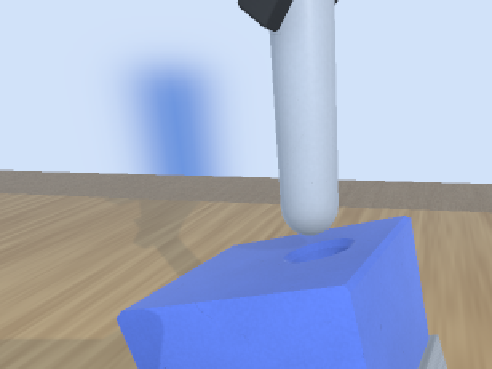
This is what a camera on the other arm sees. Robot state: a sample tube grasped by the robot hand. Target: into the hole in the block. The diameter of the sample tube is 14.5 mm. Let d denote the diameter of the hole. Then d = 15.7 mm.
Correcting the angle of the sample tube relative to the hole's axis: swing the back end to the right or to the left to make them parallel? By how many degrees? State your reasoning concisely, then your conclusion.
Tip at (310, 234)
30 mm back along its center line: (305, 103)
If it were straight, that would be at (280, 107)
The difference has a component of 25.6 px to the right
At about 4.34 px/mm, that's 25.6 / 4.34 = 5.9 mm
Its back end leans asin(5.9 / 30) = 11° that way, so its tip points to the left
So: 11° left
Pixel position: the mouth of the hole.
(318, 250)
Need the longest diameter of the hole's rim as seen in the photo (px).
62
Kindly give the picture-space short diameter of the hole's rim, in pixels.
13
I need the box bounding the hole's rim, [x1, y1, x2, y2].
[289, 240, 349, 260]
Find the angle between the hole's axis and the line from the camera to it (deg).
78
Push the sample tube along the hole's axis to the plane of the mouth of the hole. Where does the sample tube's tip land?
(314, 248)
